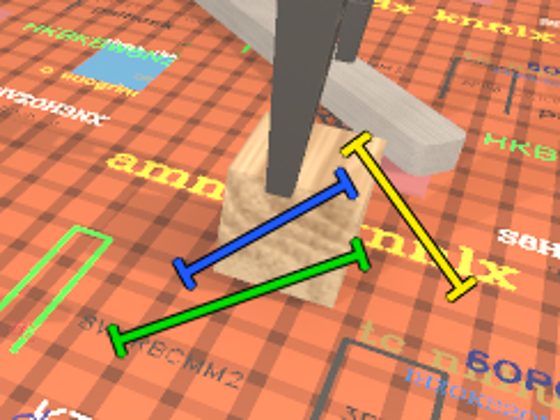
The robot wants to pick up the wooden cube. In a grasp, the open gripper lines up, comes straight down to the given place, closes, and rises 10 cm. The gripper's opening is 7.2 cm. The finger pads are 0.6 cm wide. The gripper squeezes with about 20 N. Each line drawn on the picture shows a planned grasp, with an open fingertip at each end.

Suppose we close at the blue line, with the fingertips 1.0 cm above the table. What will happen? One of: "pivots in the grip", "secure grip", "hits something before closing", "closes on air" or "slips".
secure grip
